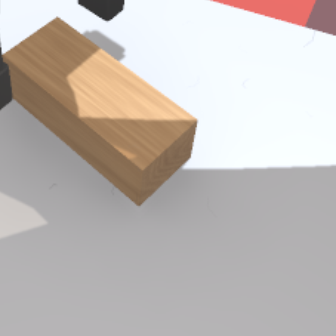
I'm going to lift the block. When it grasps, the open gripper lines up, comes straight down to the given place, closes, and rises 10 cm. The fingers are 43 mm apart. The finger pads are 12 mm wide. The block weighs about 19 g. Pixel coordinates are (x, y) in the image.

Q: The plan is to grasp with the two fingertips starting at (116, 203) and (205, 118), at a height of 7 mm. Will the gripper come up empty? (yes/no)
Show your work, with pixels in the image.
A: Way in: clear.
The fingers overlap it by 13 mm from their tips.
Width at the pads: 24 mm
Once gripped, the pads press on it head-on.
Weight: about 19 g
Center of mass: (95, 105), 28 mm horizontally from the middle of where it's gripped
The pads can hold that.
Answer: no
